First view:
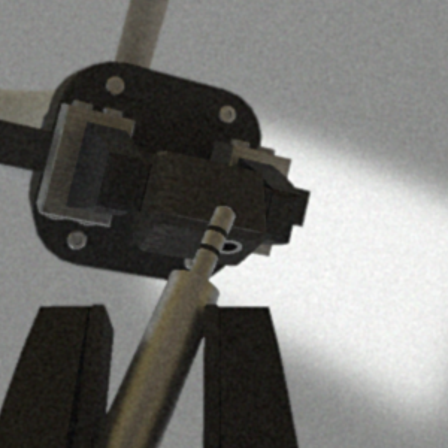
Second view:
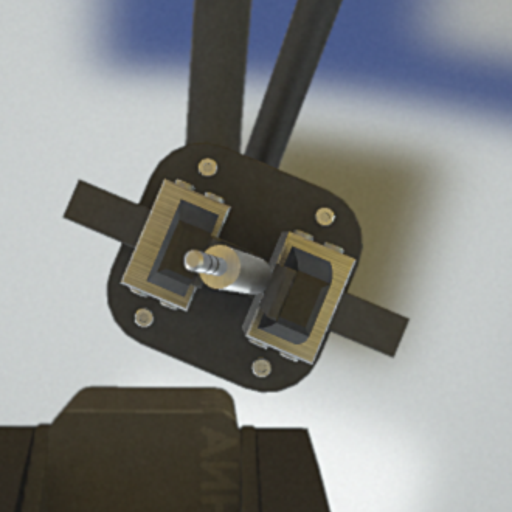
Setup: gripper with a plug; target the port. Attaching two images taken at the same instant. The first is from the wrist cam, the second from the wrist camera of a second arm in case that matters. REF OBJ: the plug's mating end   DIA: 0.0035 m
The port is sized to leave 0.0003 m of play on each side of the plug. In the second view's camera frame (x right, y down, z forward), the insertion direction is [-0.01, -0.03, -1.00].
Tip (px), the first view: (226, 210)
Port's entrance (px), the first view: (227, 246)
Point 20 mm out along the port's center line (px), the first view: (229, 345)
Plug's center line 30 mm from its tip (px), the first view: (151, 387)
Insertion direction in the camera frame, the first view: [0.00, -0.78, 0.63]
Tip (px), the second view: (192, 260)
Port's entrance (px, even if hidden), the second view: (119, 421)
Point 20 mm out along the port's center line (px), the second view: (133, 392)
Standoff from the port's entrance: 7 mm
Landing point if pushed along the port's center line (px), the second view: (191, 261)
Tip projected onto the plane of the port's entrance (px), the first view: (225, 174)

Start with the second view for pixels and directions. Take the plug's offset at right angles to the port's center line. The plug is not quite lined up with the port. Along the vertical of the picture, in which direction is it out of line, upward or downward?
Upward

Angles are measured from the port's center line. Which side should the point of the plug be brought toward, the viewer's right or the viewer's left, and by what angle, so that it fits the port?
The viewer's right, 20°

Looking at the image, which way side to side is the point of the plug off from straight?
Left

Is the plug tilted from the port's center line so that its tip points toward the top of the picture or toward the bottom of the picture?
Up

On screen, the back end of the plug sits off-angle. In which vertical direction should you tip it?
Up
